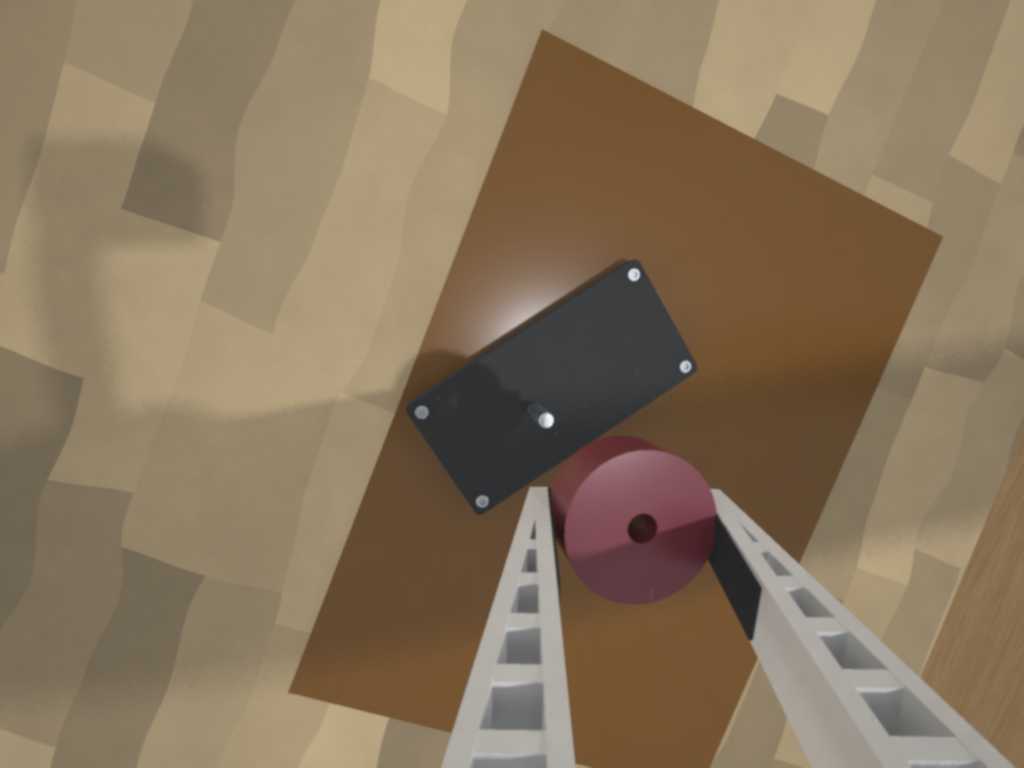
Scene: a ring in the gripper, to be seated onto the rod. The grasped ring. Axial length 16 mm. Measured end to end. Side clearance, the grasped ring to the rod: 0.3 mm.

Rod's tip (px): (546, 420)
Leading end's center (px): (617, 504)
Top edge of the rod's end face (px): (547, 414)
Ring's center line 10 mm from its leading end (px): (632, 519)
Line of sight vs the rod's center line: 17 deg
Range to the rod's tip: 22.3 cm
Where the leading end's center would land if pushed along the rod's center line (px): (541, 429)
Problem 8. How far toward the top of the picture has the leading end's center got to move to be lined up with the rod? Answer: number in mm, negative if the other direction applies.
3.3
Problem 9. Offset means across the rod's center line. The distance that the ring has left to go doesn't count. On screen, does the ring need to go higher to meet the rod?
Yes
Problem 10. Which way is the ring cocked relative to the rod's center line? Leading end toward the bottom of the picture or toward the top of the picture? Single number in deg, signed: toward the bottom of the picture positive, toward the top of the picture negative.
1
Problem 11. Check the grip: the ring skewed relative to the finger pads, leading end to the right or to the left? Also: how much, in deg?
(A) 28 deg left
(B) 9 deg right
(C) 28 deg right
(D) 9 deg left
D
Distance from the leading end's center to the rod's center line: 3.9 mm
